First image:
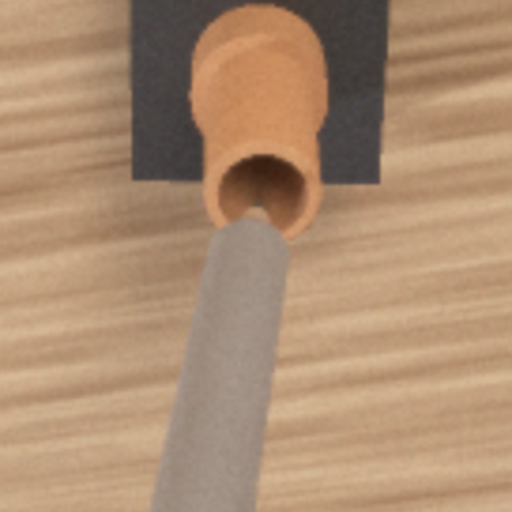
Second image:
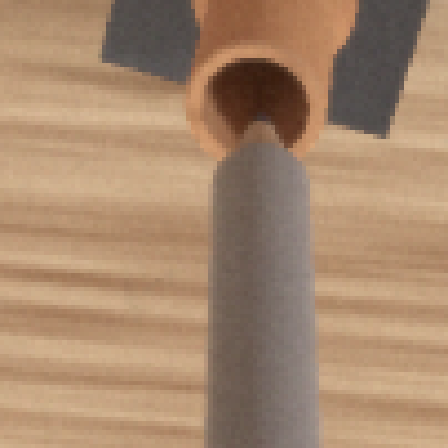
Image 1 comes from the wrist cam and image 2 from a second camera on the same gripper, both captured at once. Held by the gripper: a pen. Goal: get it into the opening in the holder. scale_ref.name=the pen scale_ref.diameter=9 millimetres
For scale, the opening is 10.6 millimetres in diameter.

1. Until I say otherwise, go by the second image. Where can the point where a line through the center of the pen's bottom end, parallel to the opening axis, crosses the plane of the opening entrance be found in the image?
(261, 108)
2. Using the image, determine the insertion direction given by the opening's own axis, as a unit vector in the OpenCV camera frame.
[0.00, -0.48, 0.88]
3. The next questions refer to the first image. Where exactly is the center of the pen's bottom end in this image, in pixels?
(258, 205)
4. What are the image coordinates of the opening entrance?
(262, 195)
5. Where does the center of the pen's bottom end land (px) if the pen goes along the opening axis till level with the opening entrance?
(257, 197)
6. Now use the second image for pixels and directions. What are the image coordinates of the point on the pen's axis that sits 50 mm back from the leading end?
(263, 419)
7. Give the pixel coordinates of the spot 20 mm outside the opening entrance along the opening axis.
(238, 200)
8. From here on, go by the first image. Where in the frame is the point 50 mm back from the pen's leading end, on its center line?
(217, 425)
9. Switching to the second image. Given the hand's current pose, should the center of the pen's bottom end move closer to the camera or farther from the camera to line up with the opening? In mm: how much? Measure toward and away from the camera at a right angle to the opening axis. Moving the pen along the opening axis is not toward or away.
Farther, 0.2 mm
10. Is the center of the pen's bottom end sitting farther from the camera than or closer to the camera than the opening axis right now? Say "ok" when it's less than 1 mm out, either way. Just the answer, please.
ok
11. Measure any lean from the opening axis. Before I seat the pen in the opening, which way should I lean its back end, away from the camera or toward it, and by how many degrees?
Toward the camera, by 2 degrees.
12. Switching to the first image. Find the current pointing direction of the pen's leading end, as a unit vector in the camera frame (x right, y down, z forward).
[0.09, -0.44, 0.89]
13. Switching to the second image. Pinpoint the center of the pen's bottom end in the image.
(260, 117)
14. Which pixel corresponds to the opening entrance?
(255, 108)
